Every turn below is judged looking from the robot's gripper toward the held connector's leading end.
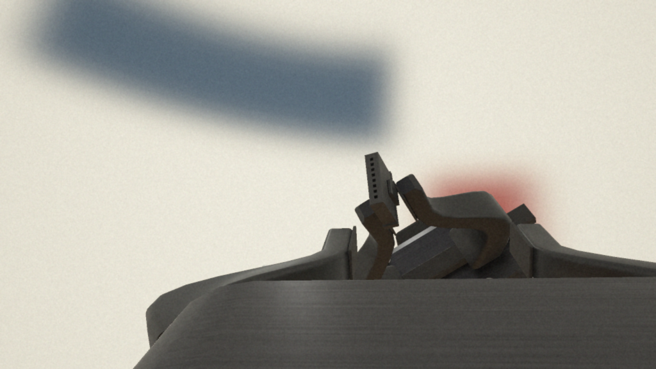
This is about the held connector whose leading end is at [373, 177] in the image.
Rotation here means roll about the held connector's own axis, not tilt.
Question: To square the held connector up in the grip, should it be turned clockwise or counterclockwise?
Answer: Clockwise
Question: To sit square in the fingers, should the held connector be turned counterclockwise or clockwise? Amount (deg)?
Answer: 21 degrees clockwise
